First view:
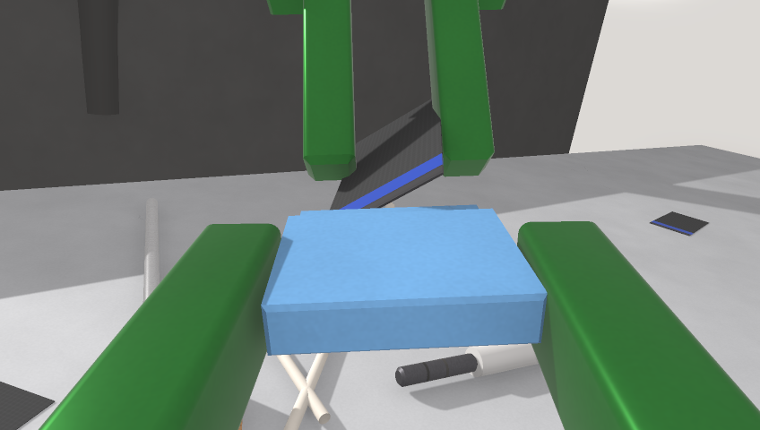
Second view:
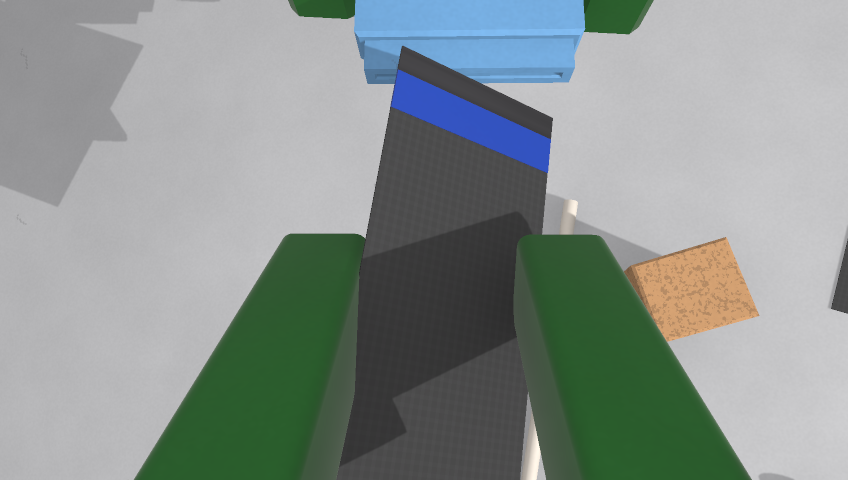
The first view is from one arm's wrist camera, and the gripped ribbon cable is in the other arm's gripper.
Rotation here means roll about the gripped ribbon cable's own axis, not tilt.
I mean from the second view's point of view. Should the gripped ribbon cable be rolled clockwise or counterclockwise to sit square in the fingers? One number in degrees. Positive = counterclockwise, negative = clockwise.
31
